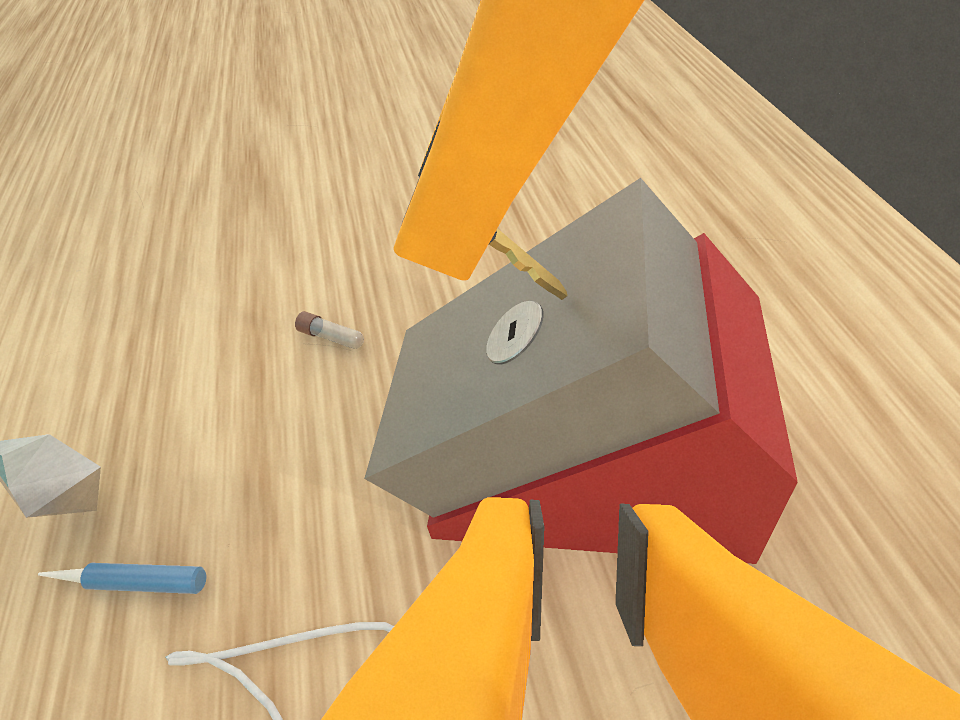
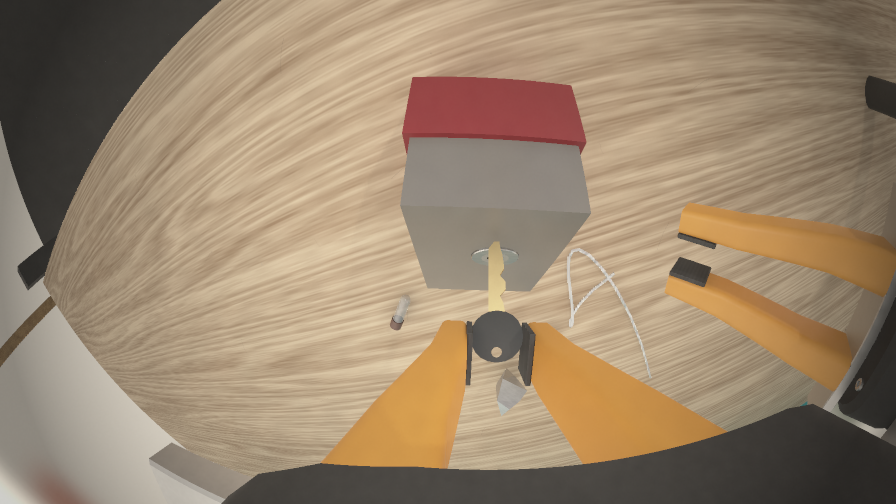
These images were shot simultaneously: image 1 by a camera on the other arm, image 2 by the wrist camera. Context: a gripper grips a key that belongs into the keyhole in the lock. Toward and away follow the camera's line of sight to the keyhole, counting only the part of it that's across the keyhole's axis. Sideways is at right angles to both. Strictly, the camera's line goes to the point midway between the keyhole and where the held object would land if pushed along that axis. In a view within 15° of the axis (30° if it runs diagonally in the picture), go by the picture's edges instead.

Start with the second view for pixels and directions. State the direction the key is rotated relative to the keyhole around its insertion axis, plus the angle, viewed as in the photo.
counterclockwise, 7.8°
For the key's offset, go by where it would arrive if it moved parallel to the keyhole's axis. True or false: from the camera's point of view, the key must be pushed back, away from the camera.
True
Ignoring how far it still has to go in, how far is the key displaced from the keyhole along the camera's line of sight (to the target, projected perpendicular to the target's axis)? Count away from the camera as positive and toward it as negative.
-20.4 mm
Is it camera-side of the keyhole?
Yes.
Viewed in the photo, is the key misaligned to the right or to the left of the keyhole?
Right
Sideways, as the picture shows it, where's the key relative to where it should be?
Too far right
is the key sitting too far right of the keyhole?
yes
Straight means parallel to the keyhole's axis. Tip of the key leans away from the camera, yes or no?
No
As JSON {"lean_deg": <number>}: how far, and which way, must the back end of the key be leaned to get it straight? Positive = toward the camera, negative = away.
{"lean_deg": 2.2}
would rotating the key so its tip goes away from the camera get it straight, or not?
yes
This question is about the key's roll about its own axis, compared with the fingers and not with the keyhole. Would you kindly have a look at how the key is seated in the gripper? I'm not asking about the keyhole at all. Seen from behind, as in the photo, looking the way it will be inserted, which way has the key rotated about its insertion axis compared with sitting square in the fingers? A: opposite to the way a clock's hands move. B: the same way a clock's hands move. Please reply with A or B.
A
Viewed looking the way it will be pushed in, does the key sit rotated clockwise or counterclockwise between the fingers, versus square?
counterclockwise
